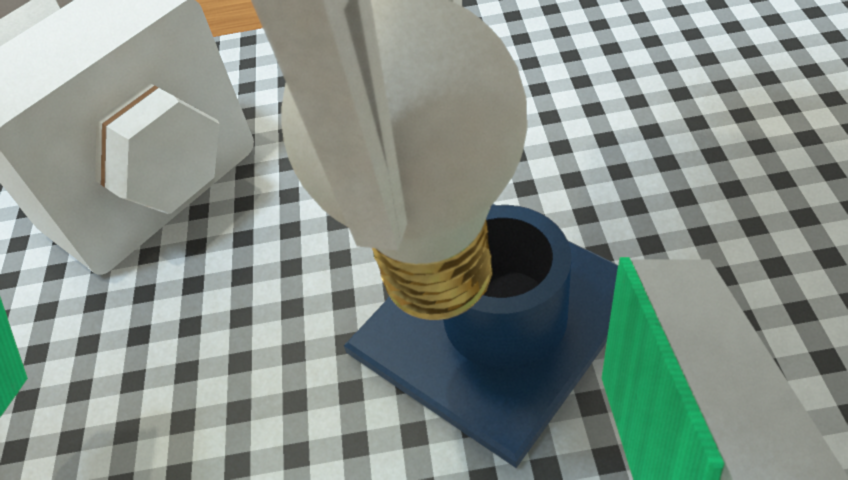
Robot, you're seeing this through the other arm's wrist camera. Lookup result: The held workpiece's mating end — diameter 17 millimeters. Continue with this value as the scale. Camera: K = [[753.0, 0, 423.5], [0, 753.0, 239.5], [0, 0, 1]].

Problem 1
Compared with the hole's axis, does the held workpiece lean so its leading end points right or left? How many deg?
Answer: right, 1 degree
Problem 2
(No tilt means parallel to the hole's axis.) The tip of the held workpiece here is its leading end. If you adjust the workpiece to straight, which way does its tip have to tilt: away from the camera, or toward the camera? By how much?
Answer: Toward the camera, 6 degrees
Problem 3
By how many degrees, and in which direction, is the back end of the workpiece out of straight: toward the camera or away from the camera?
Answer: 6°, toward the camera
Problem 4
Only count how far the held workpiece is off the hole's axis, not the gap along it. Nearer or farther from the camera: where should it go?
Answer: farther
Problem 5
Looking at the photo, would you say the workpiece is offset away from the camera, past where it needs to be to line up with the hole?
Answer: No
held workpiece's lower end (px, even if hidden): (437, 273)
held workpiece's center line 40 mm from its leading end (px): (398, 89)
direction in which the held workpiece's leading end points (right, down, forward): [0.12, 0.54, 0.83]
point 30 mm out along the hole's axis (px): (494, 133)
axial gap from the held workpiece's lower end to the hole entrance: 15 mm
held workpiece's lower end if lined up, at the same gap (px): (498, 199)
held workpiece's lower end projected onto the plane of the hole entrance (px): (445, 326)
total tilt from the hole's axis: 6 degrees
